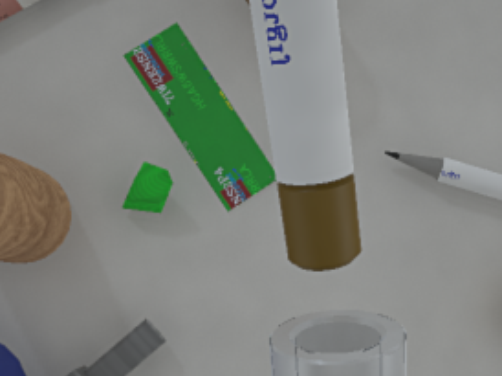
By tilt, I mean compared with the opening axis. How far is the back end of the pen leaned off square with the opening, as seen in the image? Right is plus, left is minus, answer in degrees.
-4°

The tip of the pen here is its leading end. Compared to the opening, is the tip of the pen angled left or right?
Right.

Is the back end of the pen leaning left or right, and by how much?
Left, 4°

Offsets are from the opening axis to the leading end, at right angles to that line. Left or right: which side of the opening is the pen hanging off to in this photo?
left

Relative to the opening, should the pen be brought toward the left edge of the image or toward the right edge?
It should be brought toward the right edge.

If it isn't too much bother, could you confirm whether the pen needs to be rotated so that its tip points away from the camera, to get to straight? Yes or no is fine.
No

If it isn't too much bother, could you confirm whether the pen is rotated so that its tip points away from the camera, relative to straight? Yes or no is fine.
Yes

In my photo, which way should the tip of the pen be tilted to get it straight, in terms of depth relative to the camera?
Toward the camera
